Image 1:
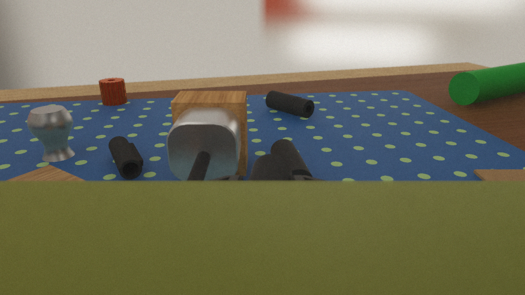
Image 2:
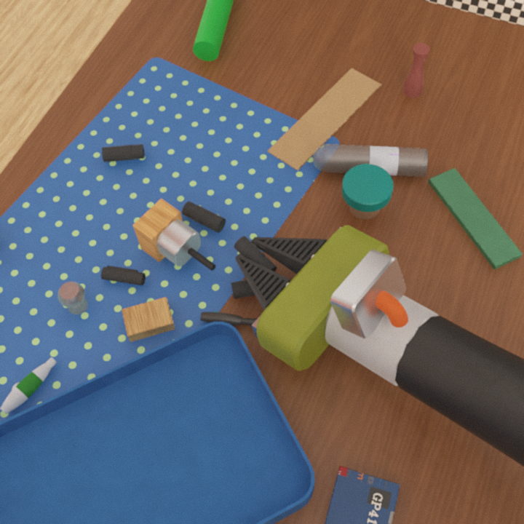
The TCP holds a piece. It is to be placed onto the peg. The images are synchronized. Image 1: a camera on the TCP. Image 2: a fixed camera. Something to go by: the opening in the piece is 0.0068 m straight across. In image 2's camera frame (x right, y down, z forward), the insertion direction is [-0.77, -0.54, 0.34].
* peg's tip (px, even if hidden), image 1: [192, 188]
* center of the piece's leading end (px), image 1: [272, 170]
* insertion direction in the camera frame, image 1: [0.00, -0.40, 0.92]
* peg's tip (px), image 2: [214, 268]
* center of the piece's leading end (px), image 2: [239, 241]
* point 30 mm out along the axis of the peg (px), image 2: [239, 286]
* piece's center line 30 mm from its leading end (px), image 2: [262, 264]
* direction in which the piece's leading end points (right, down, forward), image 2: [-0.68, -0.67, 0.29]
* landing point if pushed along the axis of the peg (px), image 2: [235, 239]
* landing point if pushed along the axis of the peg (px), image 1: [271, 165]
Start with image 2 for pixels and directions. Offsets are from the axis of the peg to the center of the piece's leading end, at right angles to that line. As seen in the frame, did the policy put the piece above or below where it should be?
Above
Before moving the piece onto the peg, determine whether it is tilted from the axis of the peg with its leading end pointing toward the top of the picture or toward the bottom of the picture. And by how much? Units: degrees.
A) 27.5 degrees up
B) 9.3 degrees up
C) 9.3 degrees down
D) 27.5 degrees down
B
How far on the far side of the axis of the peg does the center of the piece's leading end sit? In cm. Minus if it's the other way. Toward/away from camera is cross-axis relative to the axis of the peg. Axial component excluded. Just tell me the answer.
0.2
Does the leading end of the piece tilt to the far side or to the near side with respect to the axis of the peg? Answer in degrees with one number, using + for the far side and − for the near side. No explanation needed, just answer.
-3.0
